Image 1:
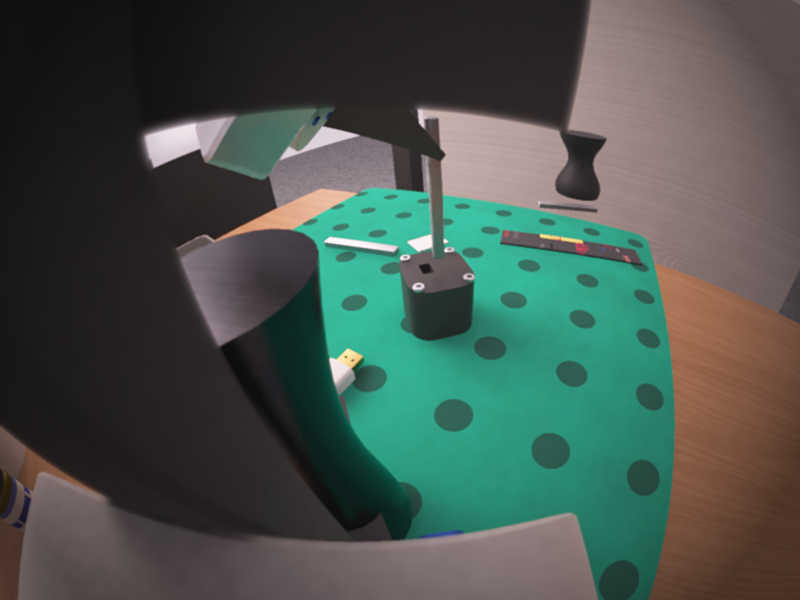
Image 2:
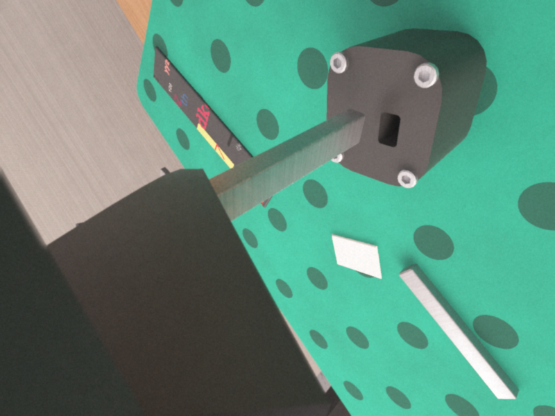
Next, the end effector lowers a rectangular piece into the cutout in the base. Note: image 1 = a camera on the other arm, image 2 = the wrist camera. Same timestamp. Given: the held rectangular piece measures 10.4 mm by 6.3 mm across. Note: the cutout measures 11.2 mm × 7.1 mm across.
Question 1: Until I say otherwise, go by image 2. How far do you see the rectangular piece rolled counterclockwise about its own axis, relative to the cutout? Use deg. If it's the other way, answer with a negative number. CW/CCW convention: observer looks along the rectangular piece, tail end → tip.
-9
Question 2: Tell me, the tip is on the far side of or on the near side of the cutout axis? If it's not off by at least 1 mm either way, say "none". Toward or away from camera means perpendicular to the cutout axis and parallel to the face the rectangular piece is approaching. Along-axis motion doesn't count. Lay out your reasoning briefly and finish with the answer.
Image 2: tip at (355, 125), cutout at (388, 129)
Image 1: tip at (438, 255), cutout at (426, 268)
Let g be the gap along the axis, d the offset away from image 2's camera, and s the offset downward in image 2
s ≈ -6.9 mm
In image 2 it looks 7.8 mm out along the axis: 0.56 g + 0.82 d + 0.04 s = 7.8
In image 1 it looks 7.6 mm out along the axis: 0.85 g + 0.43 d + 0.31 s = 7.6
Solving: g = 9.9 mm, d = 3.1 mm
So: far side
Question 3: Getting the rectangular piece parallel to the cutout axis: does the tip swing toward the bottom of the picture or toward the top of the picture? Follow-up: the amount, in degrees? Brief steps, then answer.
Tip at (355, 125)
50 mm back along its center line: (236, 191)
If it were straight, that would be at (236, 191)
The difference has a component of 0.0 px toward the top of the picture
At about 4.23 px/mm, that's 0.0 / 4.23 = 0.0 mm
Its tail end leans asin(0.0 / 50) = 0° that way
So: 0 degrees
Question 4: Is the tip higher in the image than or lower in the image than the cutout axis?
higher
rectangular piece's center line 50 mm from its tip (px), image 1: (434, 171)
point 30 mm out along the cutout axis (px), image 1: (423, 223)
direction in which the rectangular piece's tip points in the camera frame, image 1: [0.09, 0.80, 0.59]
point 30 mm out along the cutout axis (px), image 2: (334, 164)
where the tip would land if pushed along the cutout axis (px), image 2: (371, 116)
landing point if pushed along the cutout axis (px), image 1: (438, 269)
